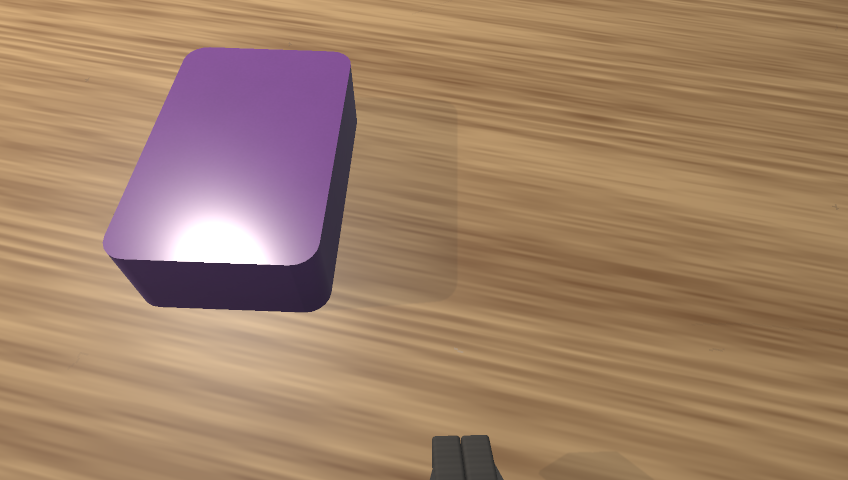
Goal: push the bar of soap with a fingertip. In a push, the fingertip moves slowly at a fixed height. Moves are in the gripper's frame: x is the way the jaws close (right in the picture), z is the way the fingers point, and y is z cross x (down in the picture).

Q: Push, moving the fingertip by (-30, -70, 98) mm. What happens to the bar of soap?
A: It slides, and turns counterclockwise by about 10° (seen from above).
